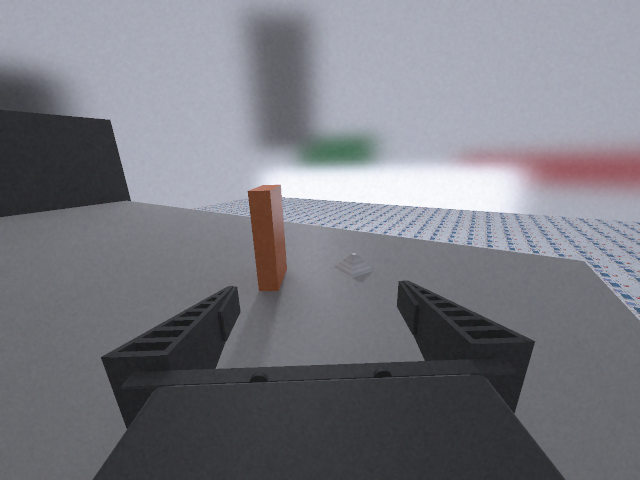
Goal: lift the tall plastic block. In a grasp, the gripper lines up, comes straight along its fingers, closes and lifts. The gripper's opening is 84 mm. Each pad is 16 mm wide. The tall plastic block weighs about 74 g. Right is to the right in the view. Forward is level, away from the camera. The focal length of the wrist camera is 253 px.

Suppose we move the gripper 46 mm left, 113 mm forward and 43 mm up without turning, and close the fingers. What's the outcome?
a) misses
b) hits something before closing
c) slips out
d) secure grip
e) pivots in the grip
d

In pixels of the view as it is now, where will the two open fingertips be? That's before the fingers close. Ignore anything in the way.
[220, 192] and [313, 189]

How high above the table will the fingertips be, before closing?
89 mm

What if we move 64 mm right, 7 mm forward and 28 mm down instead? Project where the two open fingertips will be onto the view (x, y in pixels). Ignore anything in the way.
[357, 331] and [499, 326]

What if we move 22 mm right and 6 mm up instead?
[279, 288] and [440, 282]

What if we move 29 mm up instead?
[231, 247] and [401, 242]

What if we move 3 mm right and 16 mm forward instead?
[251, 284] and [393, 279]

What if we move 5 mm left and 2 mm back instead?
[229, 301] and [389, 295]

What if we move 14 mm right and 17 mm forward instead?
[270, 283] and [411, 278]
